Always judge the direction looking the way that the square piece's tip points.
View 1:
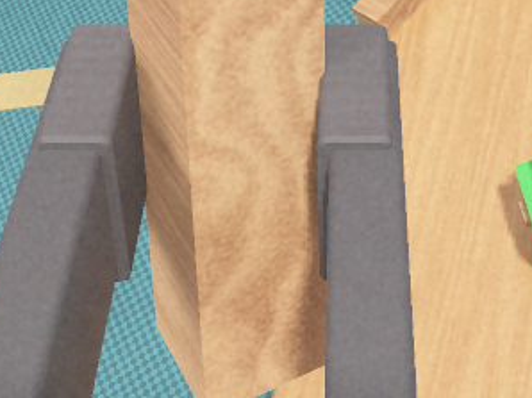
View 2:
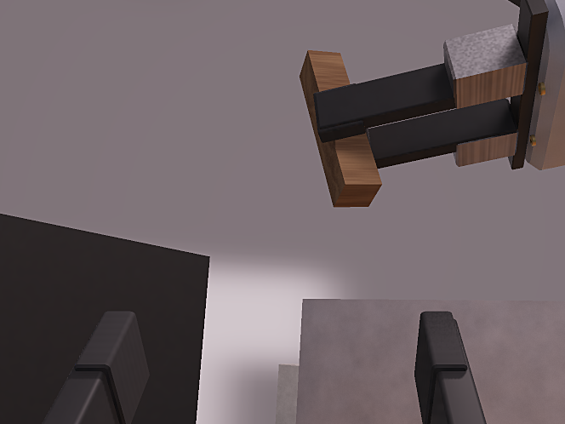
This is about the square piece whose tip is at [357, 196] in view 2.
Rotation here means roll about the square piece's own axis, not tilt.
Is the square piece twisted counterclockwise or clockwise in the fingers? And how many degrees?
Counterclockwise, 30 degrees
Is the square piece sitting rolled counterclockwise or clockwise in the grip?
Counterclockwise
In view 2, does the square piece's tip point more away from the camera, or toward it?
Toward
